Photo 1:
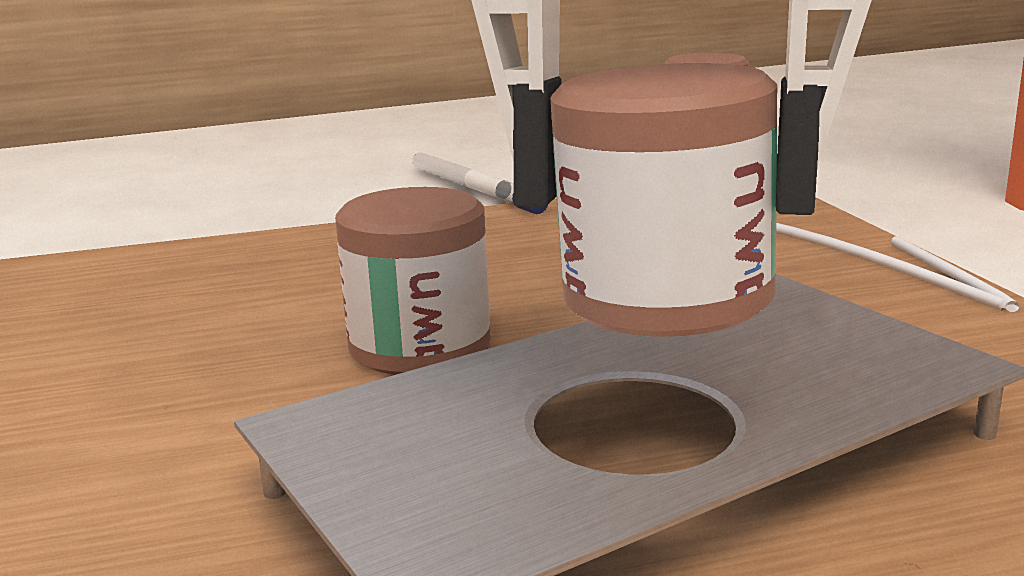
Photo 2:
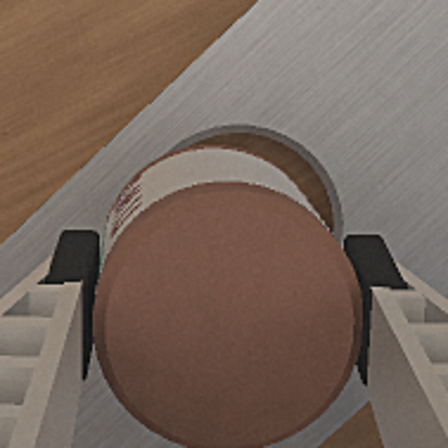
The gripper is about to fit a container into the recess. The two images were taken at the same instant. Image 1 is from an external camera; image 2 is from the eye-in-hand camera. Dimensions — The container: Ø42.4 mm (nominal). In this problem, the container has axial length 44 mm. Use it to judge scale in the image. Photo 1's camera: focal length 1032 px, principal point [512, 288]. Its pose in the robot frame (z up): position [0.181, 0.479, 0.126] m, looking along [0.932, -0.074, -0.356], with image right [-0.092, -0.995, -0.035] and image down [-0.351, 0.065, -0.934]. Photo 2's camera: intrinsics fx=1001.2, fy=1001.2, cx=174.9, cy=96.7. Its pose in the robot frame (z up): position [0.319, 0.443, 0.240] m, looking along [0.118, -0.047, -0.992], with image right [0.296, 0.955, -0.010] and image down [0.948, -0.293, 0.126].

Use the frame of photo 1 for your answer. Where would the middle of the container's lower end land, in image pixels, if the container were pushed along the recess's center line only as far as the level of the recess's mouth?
[665, 429]

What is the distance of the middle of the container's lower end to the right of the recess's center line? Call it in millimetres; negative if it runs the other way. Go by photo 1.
+6.8

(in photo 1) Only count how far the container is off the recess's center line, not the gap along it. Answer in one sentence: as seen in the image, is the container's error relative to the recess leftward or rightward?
Its error is rightward.

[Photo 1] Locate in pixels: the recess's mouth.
[633, 418]

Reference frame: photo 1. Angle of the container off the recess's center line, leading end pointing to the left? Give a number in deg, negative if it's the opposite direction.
-3

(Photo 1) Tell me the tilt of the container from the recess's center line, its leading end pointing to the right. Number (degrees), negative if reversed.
+3

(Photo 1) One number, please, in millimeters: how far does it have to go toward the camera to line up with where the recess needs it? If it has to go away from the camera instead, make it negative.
-4.4 mm

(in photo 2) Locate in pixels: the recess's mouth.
[238, 228]

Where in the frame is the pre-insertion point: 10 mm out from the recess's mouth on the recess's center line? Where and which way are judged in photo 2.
[240, 240]

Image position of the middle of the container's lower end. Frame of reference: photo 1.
[668, 299]

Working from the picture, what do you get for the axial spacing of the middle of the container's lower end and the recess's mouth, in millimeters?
29.9 mm

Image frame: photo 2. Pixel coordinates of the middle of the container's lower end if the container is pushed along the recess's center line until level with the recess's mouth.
[206, 211]

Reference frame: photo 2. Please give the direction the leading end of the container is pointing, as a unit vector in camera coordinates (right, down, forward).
[-0.04, -0.13, 0.99]

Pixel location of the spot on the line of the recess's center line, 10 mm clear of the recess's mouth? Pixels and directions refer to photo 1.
[634, 377]

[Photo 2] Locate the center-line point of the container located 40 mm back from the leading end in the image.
[227, 318]

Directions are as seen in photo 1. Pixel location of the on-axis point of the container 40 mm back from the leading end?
[662, 103]

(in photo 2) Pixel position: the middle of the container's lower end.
[209, 248]

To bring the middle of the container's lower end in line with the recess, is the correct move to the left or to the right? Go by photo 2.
Right

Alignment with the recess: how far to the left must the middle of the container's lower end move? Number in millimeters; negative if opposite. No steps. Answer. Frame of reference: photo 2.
-7.2

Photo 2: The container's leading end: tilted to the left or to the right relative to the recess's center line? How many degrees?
Left, 3 degrees

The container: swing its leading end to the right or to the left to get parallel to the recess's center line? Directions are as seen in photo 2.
Right
